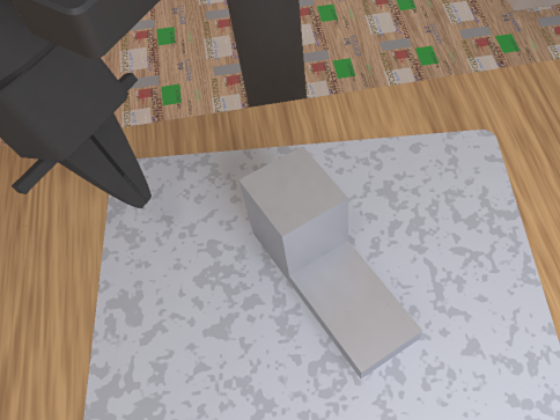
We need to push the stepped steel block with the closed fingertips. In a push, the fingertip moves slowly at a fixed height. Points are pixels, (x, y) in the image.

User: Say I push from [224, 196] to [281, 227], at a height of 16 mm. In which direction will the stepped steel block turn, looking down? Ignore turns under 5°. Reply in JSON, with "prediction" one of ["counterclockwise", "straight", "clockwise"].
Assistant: {"prediction": "straight"}
